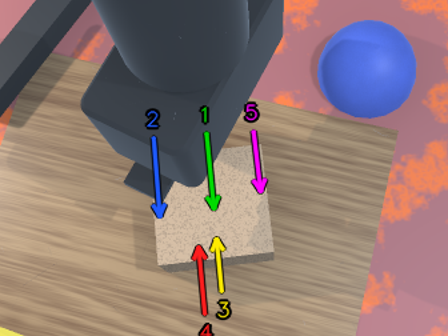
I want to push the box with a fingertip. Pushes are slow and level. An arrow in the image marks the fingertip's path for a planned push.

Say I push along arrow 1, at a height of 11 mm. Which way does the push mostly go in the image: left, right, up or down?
down

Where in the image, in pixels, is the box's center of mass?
[213, 210]

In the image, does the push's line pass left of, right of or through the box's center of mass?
Through it

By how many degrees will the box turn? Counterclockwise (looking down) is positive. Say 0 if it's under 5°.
0
